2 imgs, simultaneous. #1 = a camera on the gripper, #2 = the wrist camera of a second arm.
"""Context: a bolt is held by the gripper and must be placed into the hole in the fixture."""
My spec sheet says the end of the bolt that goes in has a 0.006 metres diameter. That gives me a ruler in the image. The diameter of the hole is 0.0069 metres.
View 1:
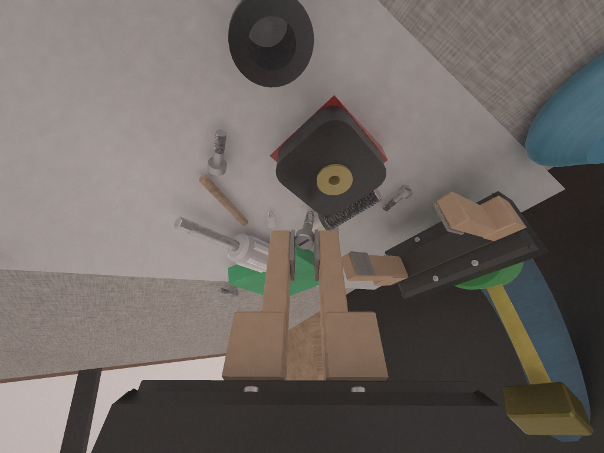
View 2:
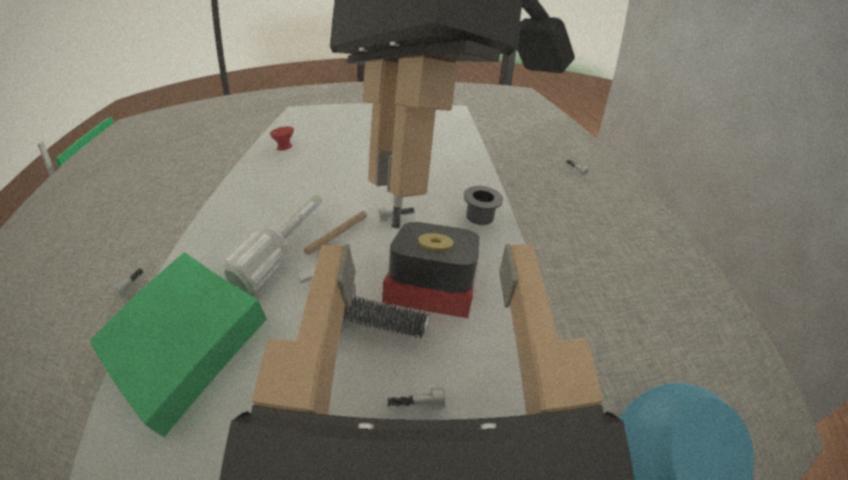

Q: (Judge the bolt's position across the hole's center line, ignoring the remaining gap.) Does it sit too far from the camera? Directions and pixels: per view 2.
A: No.
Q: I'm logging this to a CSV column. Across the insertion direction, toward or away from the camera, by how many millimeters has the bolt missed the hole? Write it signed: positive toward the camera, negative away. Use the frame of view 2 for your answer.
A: 1.7
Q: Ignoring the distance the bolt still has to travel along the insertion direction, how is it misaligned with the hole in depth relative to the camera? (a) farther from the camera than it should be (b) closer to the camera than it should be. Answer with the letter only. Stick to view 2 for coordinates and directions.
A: b
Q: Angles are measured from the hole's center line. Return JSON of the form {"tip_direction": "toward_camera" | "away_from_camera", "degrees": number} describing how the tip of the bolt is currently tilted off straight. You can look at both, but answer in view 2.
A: {"tip_direction": "toward_camera", "degrees": 12}
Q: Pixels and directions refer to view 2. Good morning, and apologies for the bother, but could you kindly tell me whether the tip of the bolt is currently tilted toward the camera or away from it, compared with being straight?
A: Toward
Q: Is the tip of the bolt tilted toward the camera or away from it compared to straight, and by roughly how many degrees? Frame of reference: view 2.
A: Toward the camera, 12°
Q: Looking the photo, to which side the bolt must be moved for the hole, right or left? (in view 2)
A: Right
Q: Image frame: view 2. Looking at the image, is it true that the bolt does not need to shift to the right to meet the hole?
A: No
